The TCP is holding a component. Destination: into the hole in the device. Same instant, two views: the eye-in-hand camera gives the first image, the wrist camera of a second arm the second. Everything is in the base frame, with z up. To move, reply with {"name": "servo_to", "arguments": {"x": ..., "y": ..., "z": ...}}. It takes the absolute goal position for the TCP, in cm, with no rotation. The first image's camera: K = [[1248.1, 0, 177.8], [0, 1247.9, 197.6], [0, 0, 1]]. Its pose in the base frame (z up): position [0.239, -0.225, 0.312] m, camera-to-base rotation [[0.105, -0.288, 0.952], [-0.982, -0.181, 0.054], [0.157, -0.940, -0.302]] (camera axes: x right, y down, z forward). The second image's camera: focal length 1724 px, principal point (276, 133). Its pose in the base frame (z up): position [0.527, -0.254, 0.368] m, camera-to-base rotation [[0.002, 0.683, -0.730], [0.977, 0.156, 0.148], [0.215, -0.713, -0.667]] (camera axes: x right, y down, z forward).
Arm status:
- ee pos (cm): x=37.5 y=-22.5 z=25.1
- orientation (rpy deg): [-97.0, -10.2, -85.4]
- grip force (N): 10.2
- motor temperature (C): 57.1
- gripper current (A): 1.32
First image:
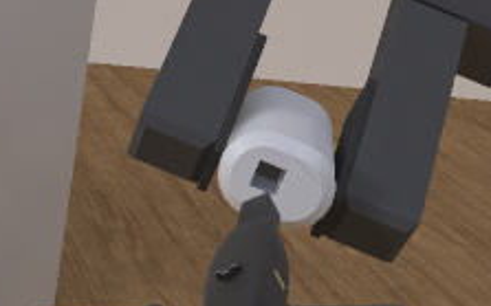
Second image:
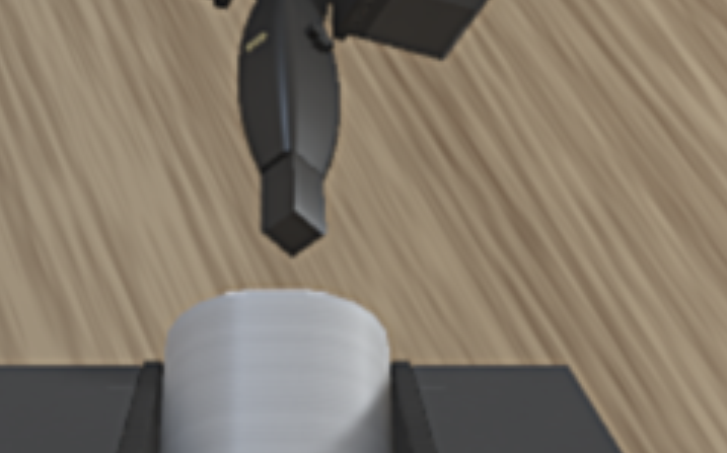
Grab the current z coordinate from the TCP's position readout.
25.1

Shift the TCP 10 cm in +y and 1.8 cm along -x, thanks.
{"name": "servo_to", "arguments": {"x": 35.7, "y": -12.5, "z": 25.1}}

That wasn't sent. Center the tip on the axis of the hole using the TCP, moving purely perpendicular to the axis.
{"name": "servo_to", "arguments": {"x": 37.5, "y": -22.5, "z": 25.2}}
